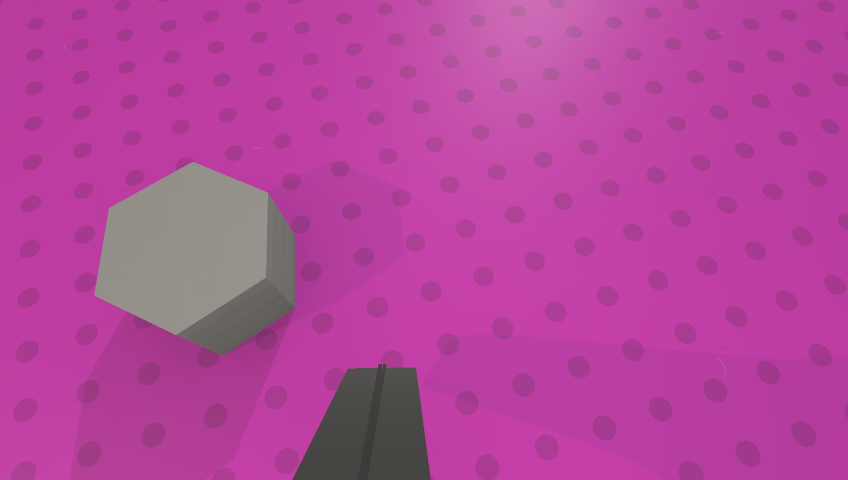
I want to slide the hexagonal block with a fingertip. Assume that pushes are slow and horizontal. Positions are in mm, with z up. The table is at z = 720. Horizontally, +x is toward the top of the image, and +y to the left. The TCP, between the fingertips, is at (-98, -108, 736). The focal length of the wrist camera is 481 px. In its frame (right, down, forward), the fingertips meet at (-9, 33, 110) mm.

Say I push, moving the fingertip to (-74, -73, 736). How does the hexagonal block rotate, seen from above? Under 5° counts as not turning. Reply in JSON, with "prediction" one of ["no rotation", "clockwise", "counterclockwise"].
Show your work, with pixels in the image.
The push goes from (383, 386) to (244, 285).
In the image, it goes mostly left.
The center of mass is at (208, 261). Projected to the push's height, it's at (203, 257).
The push's line passes through the center of mass.
Pushing left, through the center of mass, slides it with almost no turn.
Answer: {"prediction": "no rotation"}

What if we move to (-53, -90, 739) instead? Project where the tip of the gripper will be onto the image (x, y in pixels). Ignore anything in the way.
(318, 205)

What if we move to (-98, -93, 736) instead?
(319, 386)
